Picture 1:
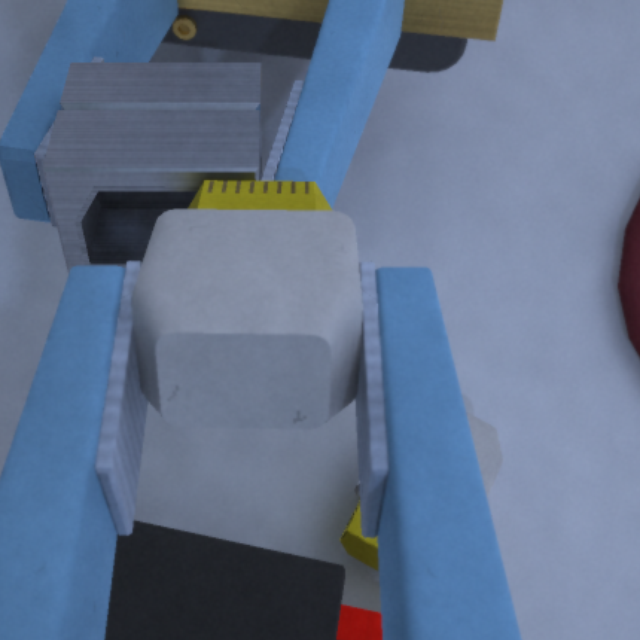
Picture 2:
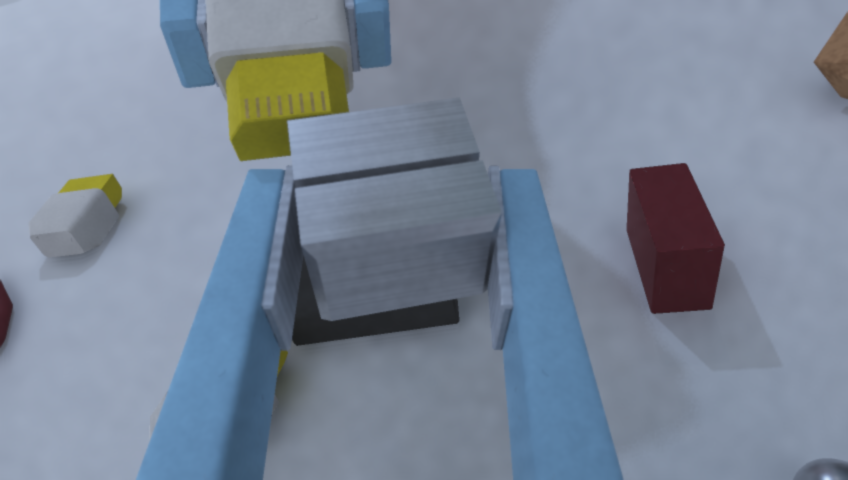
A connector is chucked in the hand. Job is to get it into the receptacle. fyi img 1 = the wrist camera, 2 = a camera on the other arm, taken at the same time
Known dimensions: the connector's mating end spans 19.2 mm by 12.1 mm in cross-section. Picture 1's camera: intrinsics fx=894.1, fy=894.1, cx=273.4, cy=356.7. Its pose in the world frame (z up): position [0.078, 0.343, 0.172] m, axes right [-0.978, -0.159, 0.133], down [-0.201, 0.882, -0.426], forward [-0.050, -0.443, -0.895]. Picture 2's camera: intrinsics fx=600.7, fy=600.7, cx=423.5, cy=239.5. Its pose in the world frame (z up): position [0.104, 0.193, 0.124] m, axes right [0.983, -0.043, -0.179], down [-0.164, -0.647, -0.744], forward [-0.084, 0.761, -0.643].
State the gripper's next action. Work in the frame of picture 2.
Swing the connector's back end 15.7° away from the camera, pivoting on its tip. Shift the connector 0.0134 m right and 0.0033 m away from the camera. Then push it straight in.

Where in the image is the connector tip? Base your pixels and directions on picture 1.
(260, 225)

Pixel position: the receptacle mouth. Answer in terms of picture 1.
(158, 229)

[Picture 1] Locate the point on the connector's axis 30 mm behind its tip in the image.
(246, 358)

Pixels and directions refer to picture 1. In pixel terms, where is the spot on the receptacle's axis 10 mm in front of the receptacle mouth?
(151, 283)

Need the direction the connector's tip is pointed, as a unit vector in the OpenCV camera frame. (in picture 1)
[0.03, -0.56, 0.83]

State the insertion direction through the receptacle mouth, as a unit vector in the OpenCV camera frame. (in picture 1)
[0.00, -0.76, 0.65]

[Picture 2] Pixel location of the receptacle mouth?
(378, 151)

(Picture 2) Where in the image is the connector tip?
(292, 137)

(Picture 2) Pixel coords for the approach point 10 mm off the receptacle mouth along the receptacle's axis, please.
(369, 111)

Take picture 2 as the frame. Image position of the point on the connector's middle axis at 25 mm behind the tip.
(279, 14)

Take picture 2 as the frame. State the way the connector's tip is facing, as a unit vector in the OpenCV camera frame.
[0.17, 0.93, -0.34]

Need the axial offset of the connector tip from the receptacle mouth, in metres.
0.0028 m

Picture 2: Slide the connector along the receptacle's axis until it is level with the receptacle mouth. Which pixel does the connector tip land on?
(293, 149)

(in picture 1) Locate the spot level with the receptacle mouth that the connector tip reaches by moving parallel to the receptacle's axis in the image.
(260, 210)
